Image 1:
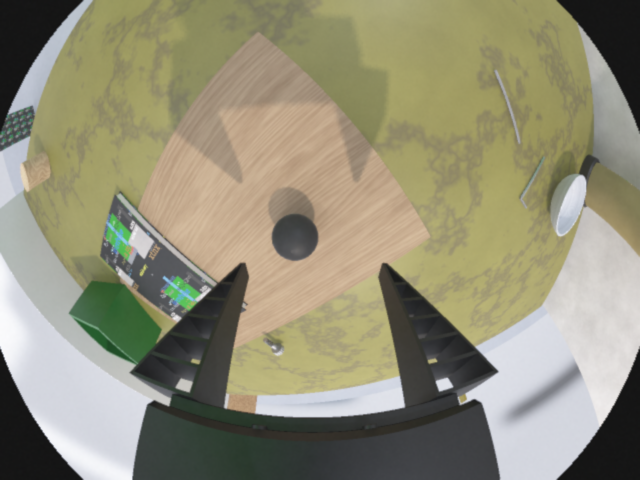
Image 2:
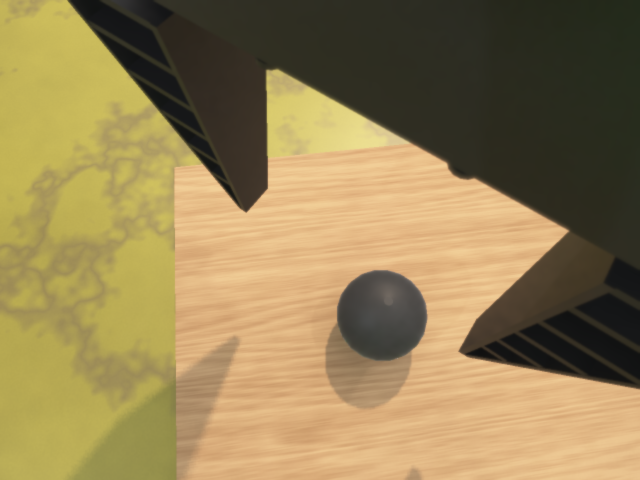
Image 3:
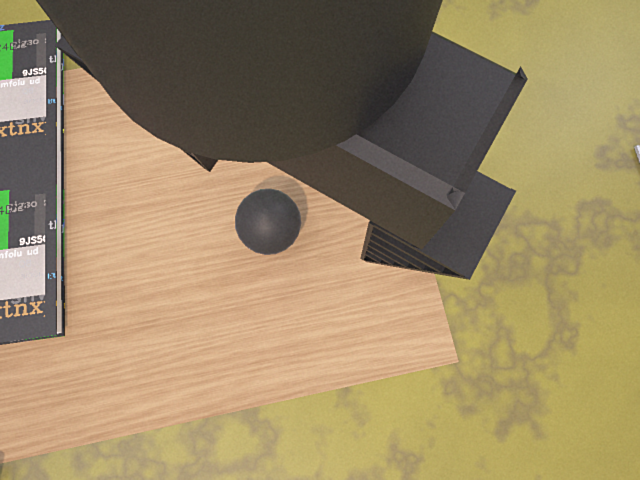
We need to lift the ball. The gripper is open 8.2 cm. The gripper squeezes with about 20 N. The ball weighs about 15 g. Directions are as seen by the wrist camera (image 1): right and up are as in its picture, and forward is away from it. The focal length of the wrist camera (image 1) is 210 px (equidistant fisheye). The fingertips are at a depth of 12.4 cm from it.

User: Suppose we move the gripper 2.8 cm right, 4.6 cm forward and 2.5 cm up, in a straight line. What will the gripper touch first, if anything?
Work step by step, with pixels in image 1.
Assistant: Path of the gripper's tip: (313, 271) to (350, 232)
Height above the table: 6.0 cm to 0.9 cm
After 3.3 cm, a finger hits the ball at (279, 250).
Answer: The ball
